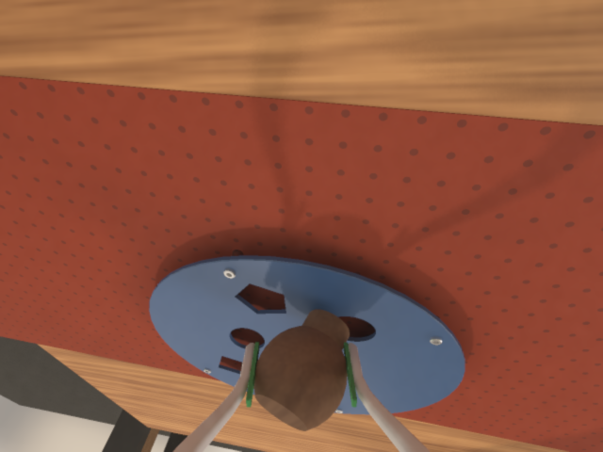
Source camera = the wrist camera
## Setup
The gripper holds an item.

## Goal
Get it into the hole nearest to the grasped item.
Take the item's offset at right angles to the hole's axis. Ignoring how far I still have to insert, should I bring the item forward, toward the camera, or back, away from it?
I should bring it back.

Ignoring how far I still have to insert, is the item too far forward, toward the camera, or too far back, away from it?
It's too far forward.

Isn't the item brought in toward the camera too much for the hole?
Yes

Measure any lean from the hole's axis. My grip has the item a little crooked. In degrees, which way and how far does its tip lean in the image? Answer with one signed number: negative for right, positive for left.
-18°

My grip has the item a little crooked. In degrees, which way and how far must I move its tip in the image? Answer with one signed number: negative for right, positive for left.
18°

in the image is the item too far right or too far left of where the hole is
too far left
